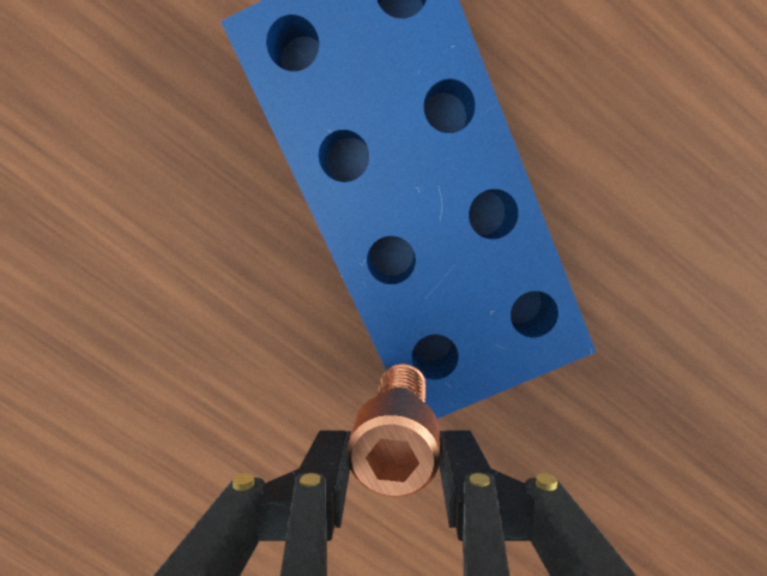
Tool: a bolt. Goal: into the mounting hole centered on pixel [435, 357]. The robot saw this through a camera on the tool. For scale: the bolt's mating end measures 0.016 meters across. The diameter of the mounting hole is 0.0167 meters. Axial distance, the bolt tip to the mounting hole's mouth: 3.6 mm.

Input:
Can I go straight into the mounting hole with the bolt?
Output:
Not yet. Swing the bolt's tail end 5° to the right and 5° toward the viewer, pivoting on its leading end. Shift the bolt 12.4 mm to the right and 6.8 mm toward the viewer. Then slide it straight in.
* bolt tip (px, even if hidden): (403, 383)
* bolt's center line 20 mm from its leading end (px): (399, 412)
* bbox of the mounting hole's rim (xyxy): [411, 334, 458, 379]
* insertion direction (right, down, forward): [0.00, -0.19, 0.98]
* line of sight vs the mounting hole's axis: 18°
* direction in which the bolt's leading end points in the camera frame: [0.08, -0.29, 0.96]
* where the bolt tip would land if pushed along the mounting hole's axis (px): (402, 380)
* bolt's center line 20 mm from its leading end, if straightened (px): (404, 406)
